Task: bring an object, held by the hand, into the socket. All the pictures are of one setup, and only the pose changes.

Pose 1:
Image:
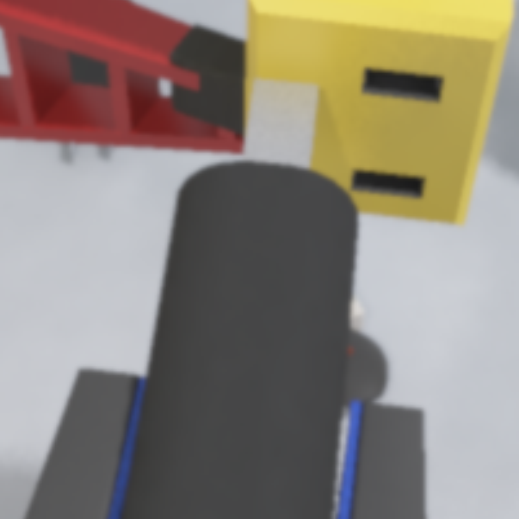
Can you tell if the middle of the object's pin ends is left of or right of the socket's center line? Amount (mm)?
left, 11.3 mm
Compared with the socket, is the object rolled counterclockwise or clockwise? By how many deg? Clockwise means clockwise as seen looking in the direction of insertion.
0°
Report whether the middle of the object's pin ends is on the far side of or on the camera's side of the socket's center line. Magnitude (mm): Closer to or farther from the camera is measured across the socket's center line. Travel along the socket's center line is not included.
far side, 1.0 mm
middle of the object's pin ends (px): (284, 133)
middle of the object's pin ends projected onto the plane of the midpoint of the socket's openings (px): (285, 128)

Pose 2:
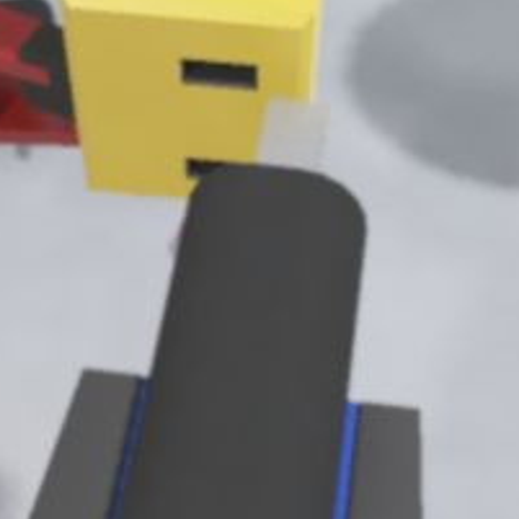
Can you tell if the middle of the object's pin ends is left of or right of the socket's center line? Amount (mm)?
right, 8.5 mm
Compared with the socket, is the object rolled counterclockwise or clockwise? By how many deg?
0°
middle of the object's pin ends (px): (296, 154)
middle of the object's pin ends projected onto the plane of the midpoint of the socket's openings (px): (298, 135)

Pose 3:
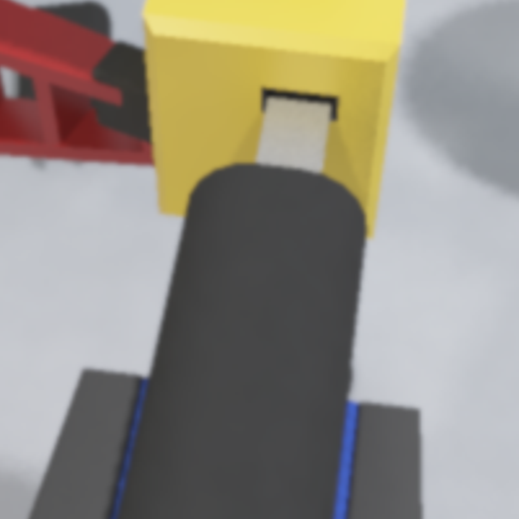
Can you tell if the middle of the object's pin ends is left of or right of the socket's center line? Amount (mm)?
0.0 mm
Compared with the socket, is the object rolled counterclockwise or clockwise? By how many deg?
0°
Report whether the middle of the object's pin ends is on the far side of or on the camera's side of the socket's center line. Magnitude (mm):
0.0 mm
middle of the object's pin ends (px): (296, 154)
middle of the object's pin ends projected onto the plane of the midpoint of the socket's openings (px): (296, 153)

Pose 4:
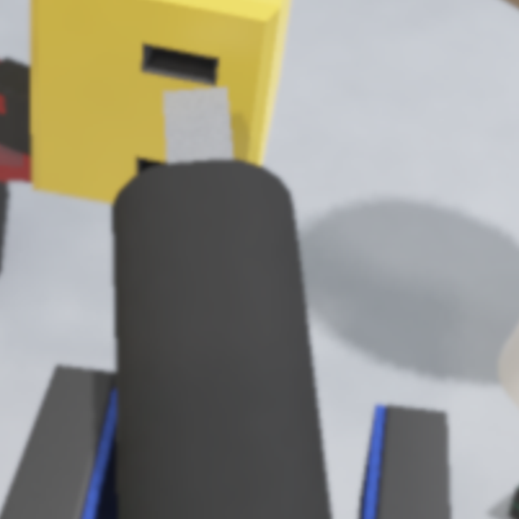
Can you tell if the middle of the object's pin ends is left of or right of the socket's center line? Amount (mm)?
right, 3.2 mm
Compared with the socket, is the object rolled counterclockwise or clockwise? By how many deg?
counterclockwise, 10°
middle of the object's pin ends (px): (201, 142)
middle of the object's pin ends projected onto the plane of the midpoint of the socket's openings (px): (205, 127)
